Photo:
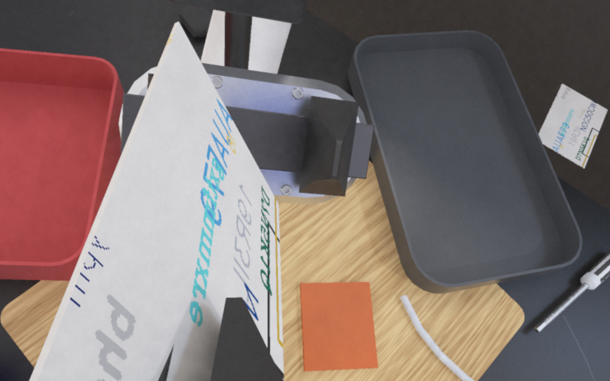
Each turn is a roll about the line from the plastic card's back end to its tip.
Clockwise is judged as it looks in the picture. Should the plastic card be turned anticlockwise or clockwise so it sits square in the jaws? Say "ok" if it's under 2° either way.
clockwise
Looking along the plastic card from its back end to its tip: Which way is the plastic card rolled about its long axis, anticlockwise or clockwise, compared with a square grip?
anticlockwise
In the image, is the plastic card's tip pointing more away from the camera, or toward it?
away
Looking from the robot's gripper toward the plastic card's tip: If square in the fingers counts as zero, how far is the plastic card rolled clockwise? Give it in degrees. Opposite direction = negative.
-20
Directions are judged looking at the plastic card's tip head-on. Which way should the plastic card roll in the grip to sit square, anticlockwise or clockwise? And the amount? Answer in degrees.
anticlockwise, 20°
